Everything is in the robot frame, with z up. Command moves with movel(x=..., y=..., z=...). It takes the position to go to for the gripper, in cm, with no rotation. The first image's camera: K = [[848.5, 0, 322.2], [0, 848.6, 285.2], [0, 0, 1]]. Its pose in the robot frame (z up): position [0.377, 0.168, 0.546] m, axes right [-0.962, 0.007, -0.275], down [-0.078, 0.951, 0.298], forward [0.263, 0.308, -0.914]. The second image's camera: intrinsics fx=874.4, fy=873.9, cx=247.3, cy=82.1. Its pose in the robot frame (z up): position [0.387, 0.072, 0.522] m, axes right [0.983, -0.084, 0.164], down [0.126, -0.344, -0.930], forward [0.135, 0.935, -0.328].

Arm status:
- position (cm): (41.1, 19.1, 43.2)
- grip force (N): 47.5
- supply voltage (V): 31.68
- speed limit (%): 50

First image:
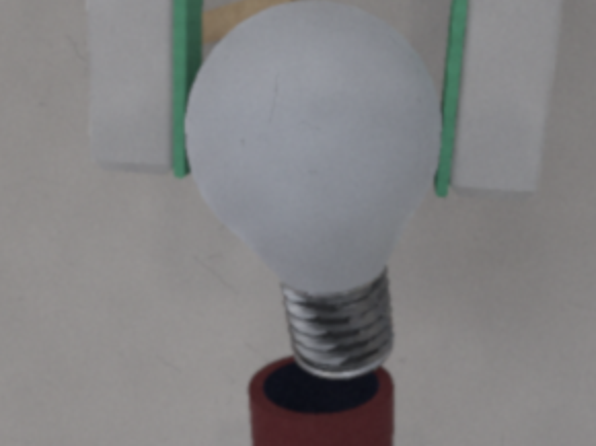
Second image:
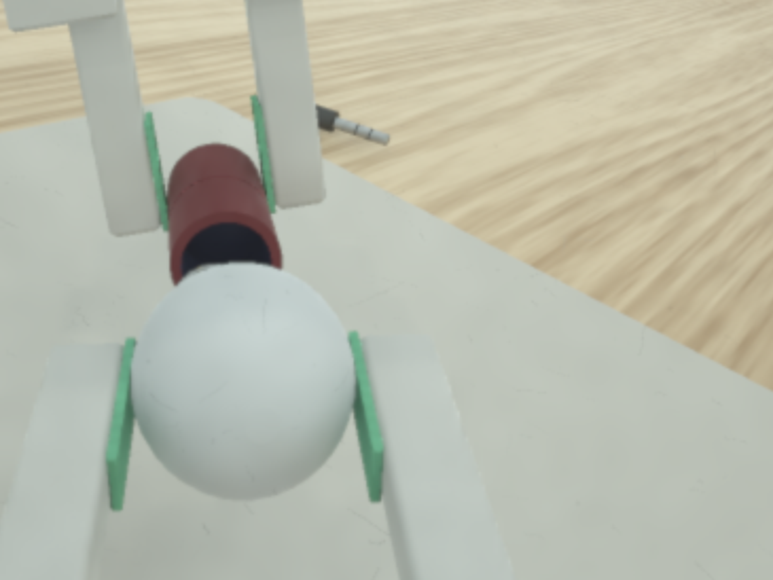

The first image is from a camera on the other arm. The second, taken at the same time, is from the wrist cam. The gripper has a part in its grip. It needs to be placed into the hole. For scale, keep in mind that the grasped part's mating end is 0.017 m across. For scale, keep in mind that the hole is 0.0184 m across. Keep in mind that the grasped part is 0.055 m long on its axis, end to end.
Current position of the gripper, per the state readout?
(41.1, 19.1, 43.2)

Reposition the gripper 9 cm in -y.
movel(x=41.1, y=10.1, z=43.2)
